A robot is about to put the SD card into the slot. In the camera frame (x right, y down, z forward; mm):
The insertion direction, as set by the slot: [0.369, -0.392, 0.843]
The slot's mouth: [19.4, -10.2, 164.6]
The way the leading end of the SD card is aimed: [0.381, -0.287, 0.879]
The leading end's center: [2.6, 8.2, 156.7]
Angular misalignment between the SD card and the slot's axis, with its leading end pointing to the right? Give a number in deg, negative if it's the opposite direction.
+0.9
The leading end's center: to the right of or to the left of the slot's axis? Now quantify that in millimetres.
10 mm left
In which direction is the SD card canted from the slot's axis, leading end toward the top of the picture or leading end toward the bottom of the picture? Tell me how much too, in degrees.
6.3° down
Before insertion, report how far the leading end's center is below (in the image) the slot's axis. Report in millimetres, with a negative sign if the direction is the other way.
+13
